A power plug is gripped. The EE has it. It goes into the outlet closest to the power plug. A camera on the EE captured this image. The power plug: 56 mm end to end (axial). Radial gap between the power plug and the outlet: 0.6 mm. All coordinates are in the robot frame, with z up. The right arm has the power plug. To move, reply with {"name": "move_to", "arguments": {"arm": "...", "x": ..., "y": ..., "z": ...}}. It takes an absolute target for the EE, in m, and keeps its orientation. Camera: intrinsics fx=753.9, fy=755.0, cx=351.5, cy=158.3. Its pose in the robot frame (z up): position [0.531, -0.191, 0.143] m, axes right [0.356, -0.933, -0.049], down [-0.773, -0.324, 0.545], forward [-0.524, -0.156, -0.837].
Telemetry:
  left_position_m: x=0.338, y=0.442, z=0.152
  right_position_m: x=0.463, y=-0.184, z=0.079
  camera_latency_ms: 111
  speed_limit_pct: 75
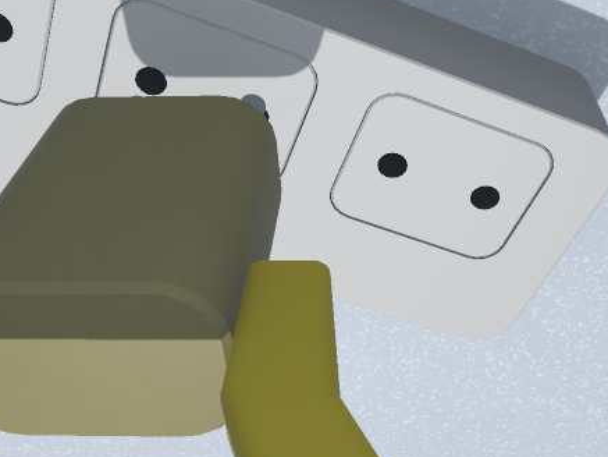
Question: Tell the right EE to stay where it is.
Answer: {"name": "move_to", "arguments": {"arm": "right", "x": 0.463, "y": -0.184, "z": 0.079}}
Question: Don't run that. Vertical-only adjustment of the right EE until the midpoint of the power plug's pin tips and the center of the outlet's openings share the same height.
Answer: {"name": "move_to", "arguments": {"arm": "right", "x": 0.463, "y": -0.184, "z": 0.070}}
